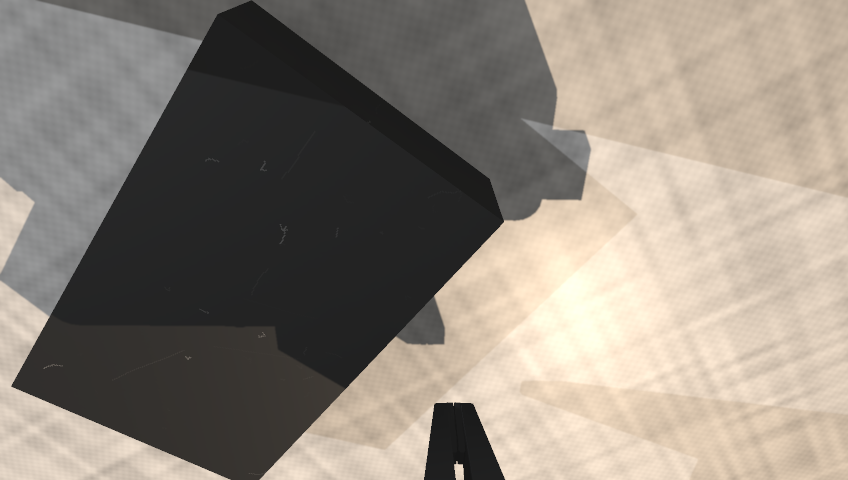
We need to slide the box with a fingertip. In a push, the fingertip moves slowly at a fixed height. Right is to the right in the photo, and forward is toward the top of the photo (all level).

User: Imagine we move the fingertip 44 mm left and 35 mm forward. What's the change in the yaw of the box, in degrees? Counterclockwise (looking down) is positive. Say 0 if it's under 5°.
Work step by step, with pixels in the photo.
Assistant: The push goes from (452, 408) to (245, 291).
In the photo, it goes mostly left.
The center of mass is at (251, 282). Projected to the push's height, it's at (246, 293).
The push's line passes through the center of mass.
Pushing left, through the center of mass, slides it with almost no turn.
Answer: 0
